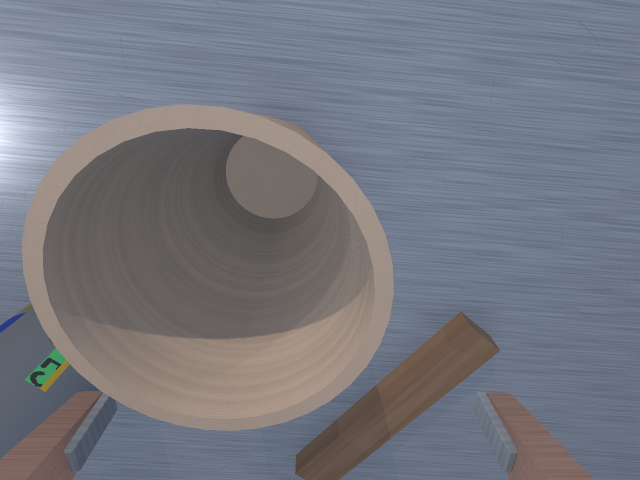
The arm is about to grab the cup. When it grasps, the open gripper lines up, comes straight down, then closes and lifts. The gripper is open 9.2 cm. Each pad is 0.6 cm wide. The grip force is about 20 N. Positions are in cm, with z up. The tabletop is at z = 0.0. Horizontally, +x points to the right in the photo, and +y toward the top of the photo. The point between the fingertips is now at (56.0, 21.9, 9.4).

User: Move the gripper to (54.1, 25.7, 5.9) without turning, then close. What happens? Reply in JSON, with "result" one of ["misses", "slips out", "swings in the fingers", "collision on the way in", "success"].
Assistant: {"result": "success"}

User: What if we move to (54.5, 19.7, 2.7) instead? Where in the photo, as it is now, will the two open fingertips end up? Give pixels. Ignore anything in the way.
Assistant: (164, 321) and (374, 322)

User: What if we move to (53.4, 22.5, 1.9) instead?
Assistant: (136, 255) and (349, 257)

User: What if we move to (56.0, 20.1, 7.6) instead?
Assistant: (154, 397) and (444, 398)

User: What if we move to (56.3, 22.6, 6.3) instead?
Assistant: (166, 307) and (447, 309)

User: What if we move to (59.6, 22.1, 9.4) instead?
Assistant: (256, 391) and (613, 392)
